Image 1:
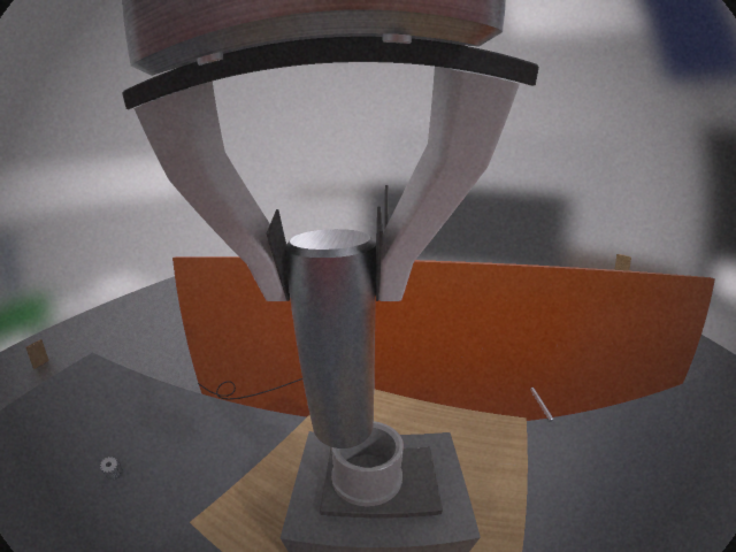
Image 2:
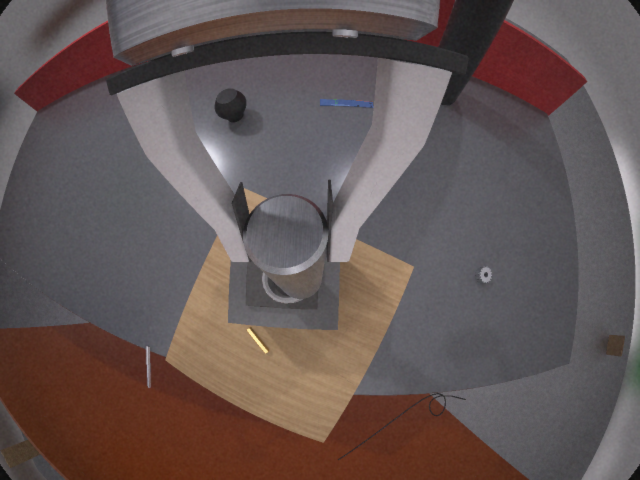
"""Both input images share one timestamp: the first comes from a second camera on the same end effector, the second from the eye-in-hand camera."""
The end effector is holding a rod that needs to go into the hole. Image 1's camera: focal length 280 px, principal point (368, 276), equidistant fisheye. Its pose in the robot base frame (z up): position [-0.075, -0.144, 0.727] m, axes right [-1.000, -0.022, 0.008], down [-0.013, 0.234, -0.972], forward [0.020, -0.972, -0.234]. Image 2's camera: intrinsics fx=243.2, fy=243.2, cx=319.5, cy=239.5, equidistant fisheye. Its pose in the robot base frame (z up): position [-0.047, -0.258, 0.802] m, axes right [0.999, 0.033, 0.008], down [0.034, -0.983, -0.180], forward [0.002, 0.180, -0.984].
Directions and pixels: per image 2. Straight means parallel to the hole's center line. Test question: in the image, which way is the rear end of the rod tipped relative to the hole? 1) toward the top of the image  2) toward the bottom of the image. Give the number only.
1
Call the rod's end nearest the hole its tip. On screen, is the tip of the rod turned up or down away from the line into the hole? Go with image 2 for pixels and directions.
down
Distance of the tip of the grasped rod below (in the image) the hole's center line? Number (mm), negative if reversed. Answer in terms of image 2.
-0.2
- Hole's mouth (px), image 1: (367, 443)
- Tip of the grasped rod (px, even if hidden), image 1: (343, 426)
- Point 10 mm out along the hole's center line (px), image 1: (367, 431)
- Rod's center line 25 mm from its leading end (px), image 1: (340, 395)
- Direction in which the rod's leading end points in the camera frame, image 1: [0.00, 0.93, 0.38]
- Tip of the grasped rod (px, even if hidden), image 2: (300, 278)
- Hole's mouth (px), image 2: (286, 278)
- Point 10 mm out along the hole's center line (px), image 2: (284, 278)
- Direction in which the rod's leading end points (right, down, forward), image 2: [-0.02, 0.32, 0.95]
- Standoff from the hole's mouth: 14.4 mm
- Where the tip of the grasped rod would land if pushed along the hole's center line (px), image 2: (301, 278)
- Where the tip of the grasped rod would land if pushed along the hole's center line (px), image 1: (344, 443)
